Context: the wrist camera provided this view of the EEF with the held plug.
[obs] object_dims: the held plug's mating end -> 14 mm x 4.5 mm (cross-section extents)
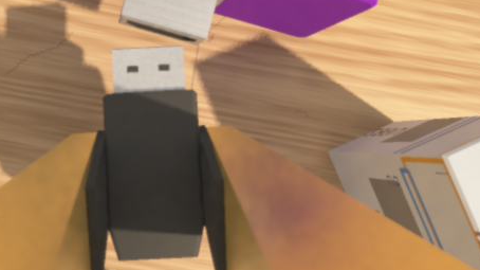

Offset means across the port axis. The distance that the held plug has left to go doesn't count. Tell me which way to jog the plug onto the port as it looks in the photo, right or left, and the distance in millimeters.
Right, 1.8 millimeters

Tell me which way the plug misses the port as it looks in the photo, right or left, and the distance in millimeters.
Left, 1.8 millimeters

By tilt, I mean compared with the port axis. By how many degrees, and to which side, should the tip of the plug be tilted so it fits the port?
18° to the right

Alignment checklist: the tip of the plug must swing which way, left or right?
right
